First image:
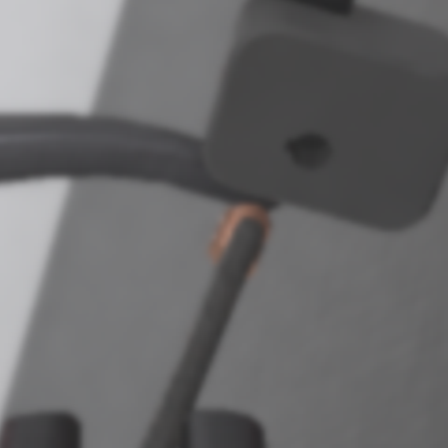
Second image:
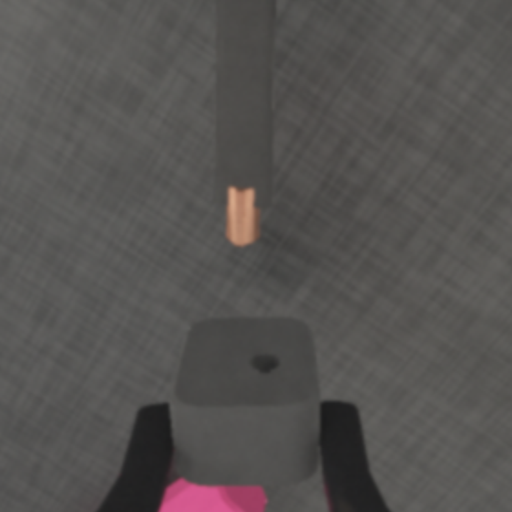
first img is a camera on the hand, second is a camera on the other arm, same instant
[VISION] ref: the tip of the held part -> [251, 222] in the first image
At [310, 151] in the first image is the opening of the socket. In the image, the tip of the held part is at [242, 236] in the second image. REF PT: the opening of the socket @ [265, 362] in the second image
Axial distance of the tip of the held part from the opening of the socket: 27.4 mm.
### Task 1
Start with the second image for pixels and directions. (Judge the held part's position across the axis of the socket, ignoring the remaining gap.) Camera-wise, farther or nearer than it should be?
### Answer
Nearer

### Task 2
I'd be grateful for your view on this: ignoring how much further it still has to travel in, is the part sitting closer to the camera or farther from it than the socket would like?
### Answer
closer

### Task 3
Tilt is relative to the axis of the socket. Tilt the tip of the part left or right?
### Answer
Right

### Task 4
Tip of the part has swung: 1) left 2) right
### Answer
1

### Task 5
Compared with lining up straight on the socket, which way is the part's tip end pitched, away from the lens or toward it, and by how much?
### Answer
Away from the lens, 8°

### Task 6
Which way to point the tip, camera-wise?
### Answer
Toward the camera.

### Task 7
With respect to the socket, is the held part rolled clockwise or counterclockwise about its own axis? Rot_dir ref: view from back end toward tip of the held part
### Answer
clockwise
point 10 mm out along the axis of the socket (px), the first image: [308, 187]
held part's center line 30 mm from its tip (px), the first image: [187, 377]
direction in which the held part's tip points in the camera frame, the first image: [0.26, -0.47, 0.84]
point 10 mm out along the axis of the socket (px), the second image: [263, 313]
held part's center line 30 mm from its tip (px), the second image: [245, 34]
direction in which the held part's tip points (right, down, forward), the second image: [-0.03, 0.85, 0.53]
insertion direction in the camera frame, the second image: [0.02, 0.91, 0.41]
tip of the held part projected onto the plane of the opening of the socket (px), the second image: [248, 385]
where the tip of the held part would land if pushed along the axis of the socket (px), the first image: [264, 119]

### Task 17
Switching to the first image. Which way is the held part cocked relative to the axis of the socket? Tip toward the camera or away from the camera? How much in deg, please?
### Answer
toward, 1°
